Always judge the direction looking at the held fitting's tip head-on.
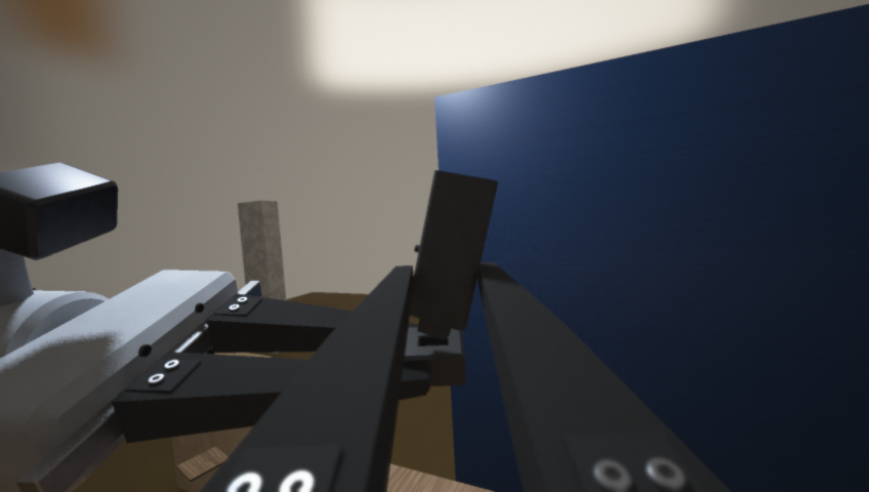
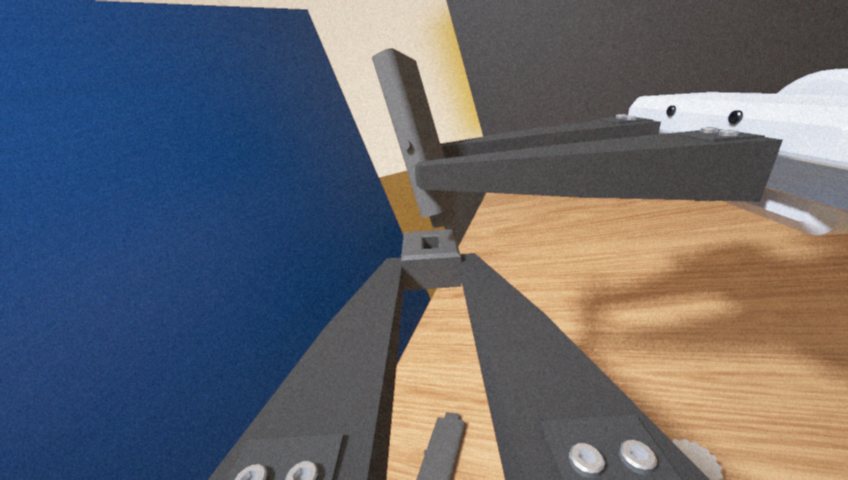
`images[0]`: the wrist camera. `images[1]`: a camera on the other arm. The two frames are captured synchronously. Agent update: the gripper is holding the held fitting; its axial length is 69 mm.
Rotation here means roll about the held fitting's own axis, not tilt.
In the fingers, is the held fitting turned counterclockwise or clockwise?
counterclockwise
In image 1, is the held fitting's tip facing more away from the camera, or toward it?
away
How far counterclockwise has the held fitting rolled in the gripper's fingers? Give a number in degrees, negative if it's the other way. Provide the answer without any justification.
19
